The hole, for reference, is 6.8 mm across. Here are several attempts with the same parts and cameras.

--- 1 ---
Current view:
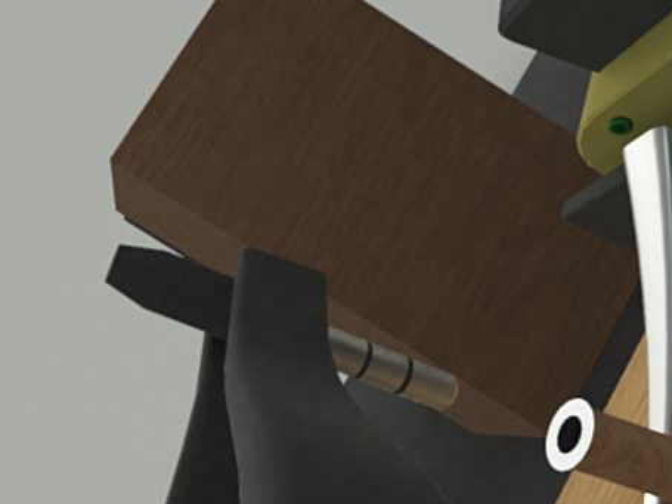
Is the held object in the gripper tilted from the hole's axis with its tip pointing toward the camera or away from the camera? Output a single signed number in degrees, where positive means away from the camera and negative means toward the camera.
+2
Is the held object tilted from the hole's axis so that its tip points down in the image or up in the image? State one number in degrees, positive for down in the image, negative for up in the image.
+2
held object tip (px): [450, 394]
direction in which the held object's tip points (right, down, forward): [0.91, 0.35, 0.21]

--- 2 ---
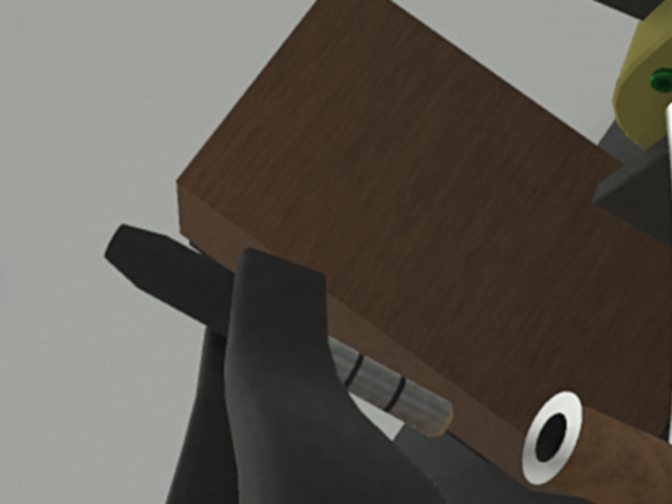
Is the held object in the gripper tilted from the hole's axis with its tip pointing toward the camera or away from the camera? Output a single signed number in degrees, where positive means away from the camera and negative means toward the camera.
-6
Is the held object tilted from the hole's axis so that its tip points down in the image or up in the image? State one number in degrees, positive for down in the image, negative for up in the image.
+5
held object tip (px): [446, 422]
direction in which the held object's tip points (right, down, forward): [0.88, 0.48, -0.01]

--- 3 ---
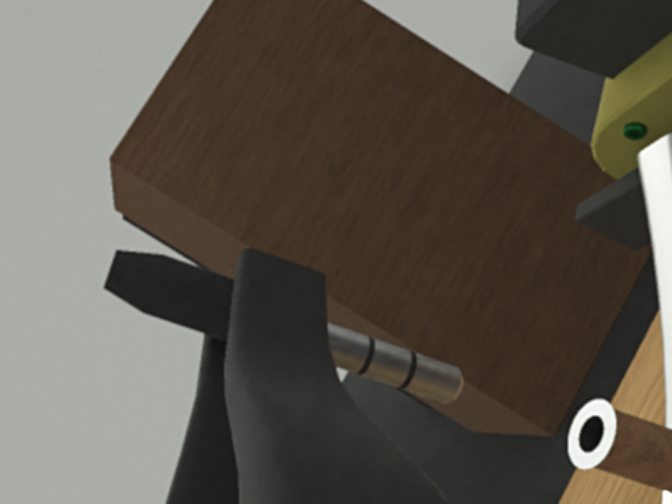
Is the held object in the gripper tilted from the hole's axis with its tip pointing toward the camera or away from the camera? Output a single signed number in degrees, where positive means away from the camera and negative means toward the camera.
0
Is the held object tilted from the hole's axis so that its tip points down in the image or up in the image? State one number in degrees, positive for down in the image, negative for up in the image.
0
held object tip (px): [456, 387]
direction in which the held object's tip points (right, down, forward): [0.93, 0.32, 0.18]

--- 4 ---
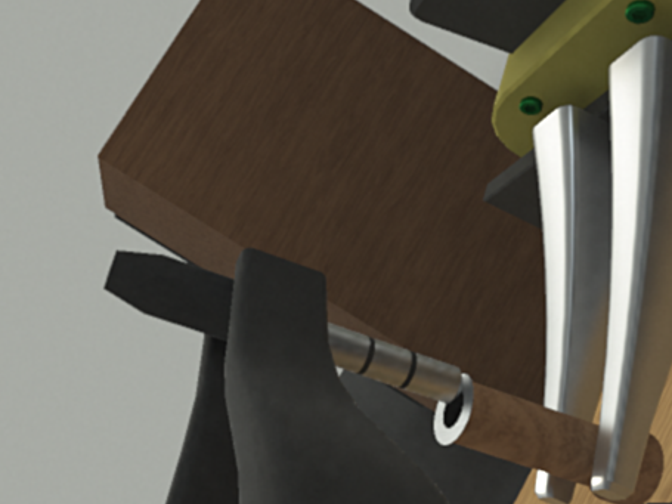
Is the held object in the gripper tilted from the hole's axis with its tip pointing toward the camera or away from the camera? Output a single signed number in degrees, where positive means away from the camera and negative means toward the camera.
0
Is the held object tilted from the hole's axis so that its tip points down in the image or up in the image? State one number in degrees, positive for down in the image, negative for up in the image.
0
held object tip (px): [455, 386]
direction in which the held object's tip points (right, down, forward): [0.93, 0.31, 0.18]

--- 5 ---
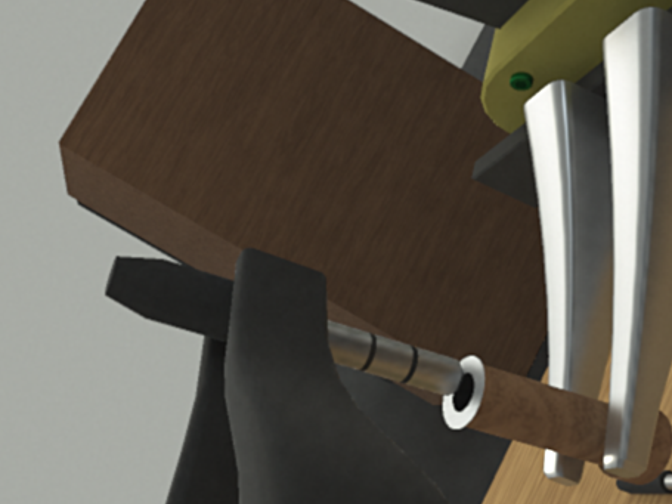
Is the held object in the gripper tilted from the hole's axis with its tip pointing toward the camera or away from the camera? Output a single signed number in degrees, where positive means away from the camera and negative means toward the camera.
0
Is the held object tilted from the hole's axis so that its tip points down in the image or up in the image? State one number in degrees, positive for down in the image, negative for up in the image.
0
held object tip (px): [456, 379]
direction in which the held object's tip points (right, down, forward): [0.93, 0.28, 0.22]
